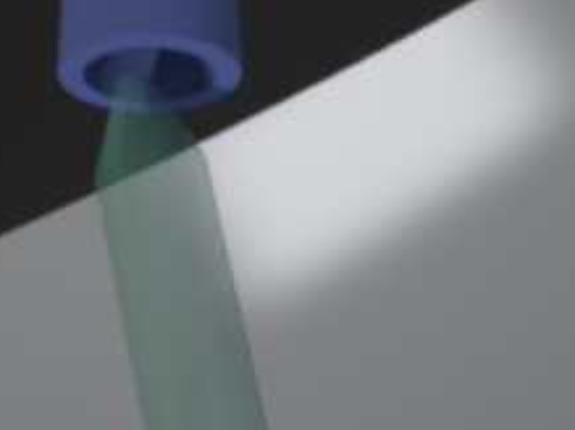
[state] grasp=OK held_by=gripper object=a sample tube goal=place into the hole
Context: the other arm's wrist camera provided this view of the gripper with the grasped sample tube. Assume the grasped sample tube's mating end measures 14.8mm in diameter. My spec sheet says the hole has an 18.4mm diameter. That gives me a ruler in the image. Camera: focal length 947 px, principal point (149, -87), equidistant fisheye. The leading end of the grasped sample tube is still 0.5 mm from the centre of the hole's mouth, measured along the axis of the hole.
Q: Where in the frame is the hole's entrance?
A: (149, 76)
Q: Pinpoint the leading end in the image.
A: (132, 77)
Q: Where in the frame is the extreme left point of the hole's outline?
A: (82, 76)
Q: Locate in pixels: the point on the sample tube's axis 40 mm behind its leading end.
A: (192, 368)
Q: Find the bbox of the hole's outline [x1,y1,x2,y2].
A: [82, 47, 216, 102]
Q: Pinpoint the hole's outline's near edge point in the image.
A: (150, 47)
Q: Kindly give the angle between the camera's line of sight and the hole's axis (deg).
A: 65°
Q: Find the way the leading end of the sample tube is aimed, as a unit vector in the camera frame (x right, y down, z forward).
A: [-0.19, -0.85, 0.49]
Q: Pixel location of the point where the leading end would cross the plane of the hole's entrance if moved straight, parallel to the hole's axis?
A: (132, 73)
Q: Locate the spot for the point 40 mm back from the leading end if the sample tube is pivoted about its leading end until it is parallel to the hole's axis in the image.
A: (129, 373)
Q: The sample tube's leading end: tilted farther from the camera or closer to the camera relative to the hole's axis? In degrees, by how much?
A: Closer, 4°
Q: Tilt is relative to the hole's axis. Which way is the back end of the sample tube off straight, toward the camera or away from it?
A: Away from the camera, by 4°.
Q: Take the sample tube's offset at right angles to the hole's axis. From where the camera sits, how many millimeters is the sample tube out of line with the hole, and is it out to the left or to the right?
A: 2.4 mm, to the left
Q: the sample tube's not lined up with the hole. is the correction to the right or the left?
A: to the right
